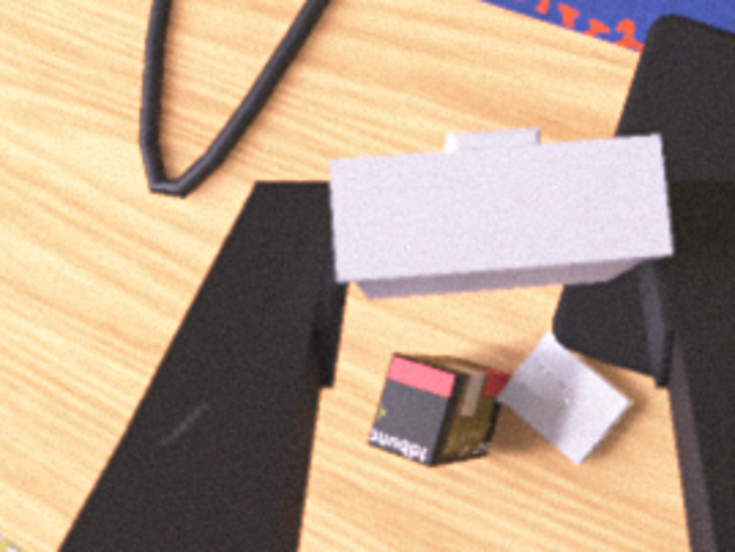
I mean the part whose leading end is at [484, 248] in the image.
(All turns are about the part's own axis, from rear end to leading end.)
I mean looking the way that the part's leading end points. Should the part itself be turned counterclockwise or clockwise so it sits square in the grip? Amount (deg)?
clockwise, 5°
